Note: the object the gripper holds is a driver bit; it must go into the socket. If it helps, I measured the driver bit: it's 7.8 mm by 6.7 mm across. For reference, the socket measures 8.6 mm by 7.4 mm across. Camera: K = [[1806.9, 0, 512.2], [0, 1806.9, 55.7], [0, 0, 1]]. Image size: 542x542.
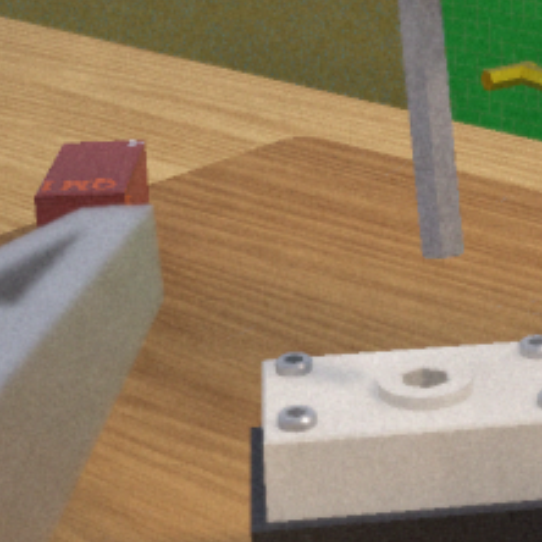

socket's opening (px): (425,376)
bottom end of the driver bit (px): (443,254)
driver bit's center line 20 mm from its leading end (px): (432,134)
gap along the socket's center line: 22 mm
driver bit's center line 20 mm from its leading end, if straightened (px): (440,138)
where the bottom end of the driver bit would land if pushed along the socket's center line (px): (446,375)

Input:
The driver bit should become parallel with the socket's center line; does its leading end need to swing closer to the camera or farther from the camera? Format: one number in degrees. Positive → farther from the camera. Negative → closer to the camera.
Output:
10

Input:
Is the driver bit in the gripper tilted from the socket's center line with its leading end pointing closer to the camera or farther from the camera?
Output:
closer

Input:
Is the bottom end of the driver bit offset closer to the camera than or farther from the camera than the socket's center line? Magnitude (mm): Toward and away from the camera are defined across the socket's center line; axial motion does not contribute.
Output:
0 mm

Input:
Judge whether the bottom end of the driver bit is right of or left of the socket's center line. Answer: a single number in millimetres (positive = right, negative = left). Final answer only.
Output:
4

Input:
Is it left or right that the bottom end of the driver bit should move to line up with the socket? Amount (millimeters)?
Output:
4 mm left
